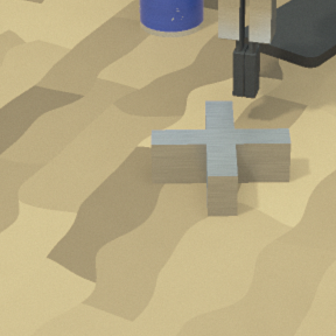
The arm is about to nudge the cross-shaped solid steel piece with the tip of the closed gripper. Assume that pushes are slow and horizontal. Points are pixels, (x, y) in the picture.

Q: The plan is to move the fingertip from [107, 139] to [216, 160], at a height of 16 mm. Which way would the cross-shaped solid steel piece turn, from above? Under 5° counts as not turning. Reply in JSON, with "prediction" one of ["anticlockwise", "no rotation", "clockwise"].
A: {"prediction": "anticlockwise"}
